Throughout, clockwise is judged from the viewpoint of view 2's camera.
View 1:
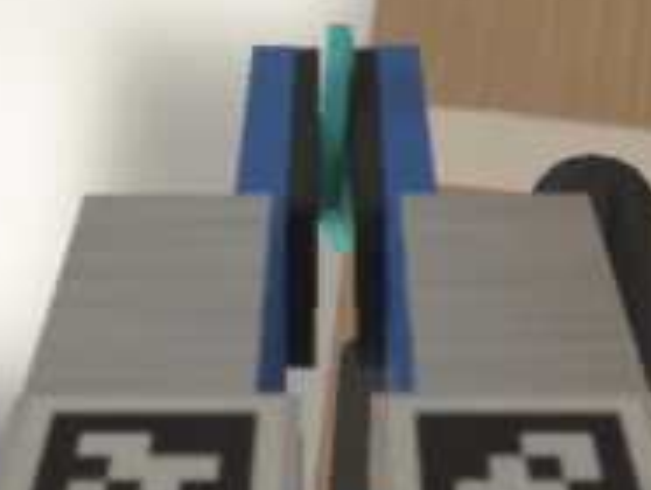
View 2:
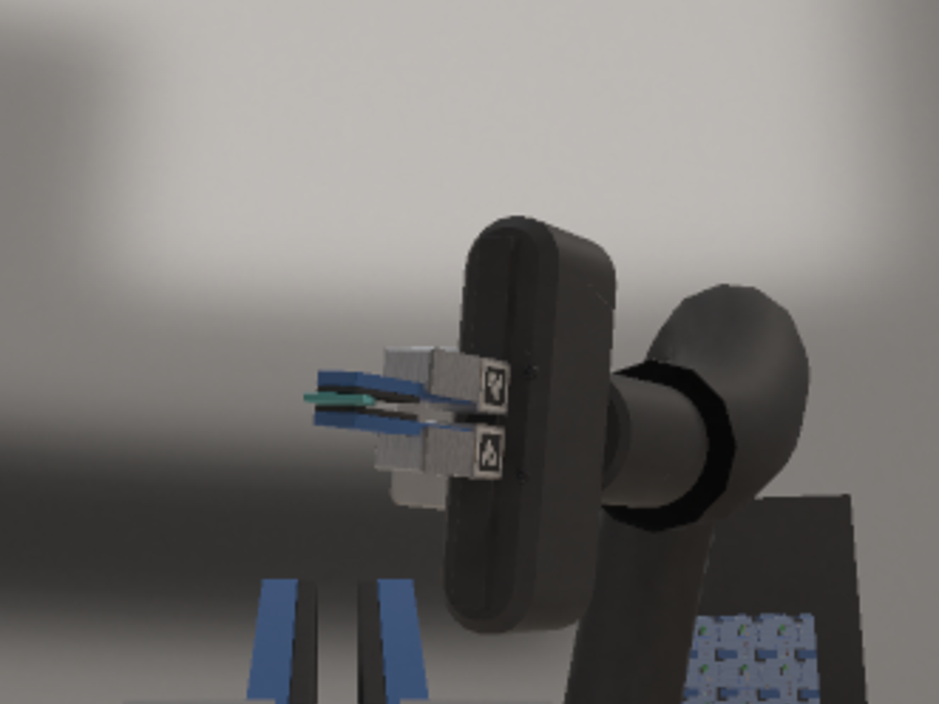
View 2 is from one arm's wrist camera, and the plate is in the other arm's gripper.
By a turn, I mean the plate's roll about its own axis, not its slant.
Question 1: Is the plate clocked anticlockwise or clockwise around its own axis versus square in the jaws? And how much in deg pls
4° anticlockwise

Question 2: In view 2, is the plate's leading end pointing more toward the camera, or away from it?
Toward

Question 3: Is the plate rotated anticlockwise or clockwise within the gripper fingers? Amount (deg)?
4° anticlockwise
